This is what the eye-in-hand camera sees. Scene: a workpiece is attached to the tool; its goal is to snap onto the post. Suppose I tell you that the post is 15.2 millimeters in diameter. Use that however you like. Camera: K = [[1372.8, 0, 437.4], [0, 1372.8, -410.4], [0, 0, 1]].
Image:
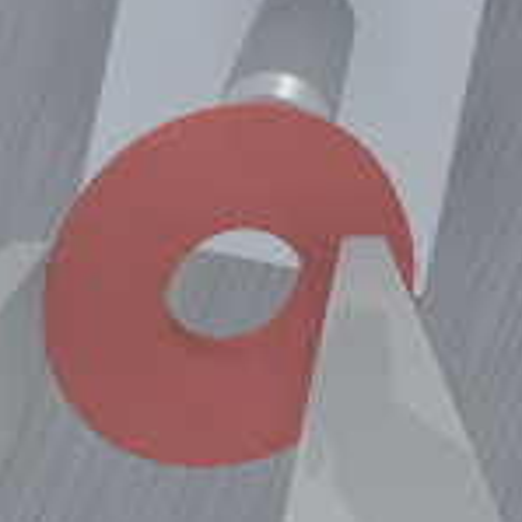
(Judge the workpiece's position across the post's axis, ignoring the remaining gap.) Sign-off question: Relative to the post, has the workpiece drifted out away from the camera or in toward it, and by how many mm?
Out away from the camera, 13.0 mm
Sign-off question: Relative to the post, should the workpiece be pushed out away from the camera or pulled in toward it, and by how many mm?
In toward the camera, 13.0 mm
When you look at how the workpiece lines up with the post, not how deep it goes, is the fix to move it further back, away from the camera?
No
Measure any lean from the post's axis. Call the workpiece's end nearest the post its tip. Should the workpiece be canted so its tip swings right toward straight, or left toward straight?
Right
